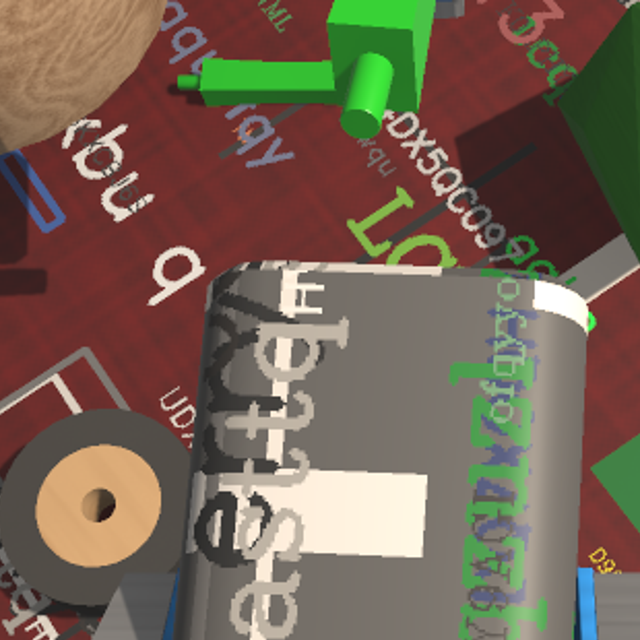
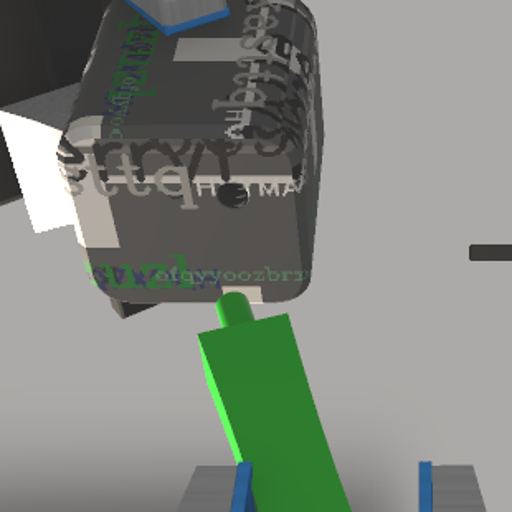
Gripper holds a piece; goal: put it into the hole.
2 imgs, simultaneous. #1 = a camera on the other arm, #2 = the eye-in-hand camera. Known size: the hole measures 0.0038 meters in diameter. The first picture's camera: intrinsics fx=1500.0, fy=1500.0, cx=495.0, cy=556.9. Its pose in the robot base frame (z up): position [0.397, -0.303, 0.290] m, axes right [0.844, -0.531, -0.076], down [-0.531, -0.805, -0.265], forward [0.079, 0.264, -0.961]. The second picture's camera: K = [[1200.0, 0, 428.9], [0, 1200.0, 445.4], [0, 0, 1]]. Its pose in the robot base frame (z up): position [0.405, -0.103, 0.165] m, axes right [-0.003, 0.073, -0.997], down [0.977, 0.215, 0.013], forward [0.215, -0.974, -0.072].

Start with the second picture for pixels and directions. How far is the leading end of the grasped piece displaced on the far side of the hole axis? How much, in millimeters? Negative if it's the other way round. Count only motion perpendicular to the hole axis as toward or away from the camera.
-2.7
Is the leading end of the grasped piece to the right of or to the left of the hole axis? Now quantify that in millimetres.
right, 1.8 mm
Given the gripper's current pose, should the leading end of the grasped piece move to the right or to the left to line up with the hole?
left
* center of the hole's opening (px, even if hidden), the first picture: [363, 358]
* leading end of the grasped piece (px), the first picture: [360, 124]
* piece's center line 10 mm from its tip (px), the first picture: [379, 45]
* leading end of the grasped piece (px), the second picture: [231, 303]
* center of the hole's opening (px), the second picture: [232, 195]
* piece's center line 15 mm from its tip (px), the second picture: [265, 405]
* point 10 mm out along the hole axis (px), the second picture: [223, 248]
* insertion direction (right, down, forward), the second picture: [-0.01, -0.74, 0.67]
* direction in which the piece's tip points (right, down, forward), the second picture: [-0.32, -0.75, 0.58]
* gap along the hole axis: 22.1 mm
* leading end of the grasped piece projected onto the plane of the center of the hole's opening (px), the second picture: [251, 180]
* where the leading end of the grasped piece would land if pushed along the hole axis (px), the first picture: [340, 368]
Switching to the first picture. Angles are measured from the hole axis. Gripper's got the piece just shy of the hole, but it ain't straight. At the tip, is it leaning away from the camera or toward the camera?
Toward
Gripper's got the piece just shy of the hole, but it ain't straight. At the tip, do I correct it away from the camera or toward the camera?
Away
